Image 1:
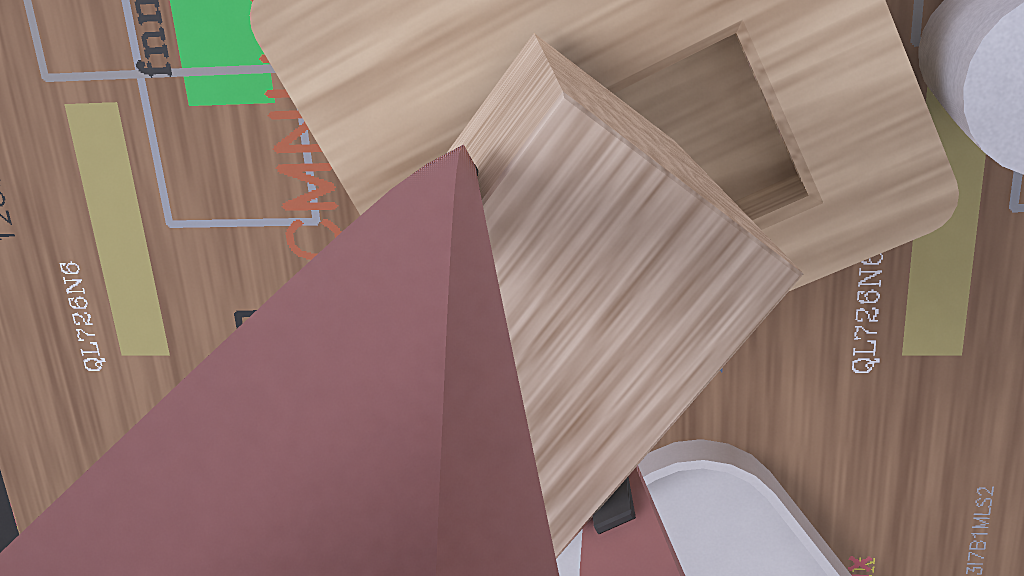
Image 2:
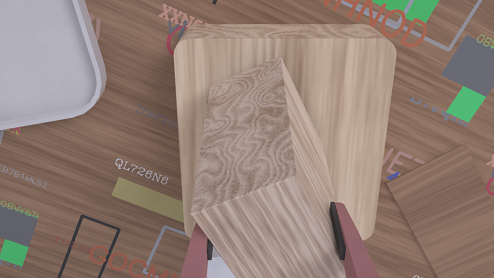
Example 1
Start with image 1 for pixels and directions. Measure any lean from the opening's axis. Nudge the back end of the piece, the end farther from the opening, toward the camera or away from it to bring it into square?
Away from it
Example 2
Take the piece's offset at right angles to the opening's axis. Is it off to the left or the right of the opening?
left
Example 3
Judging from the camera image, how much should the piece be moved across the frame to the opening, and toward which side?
23.8 mm toward the right
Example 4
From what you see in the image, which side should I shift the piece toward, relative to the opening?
The right
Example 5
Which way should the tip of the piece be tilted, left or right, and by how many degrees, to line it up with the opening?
Right, 7.3 degrees
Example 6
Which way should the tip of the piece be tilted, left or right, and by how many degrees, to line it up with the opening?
Right, 7.3 degrees
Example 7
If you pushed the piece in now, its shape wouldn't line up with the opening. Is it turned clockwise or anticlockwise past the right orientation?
It's turned anticlockwise past it.
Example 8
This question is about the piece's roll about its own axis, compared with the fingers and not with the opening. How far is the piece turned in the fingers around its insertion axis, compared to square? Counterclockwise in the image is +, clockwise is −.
25.6°
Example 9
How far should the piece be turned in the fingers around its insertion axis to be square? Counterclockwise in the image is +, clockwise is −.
-25.6°
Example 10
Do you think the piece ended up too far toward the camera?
No
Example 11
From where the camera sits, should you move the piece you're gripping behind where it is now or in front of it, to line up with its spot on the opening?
In front
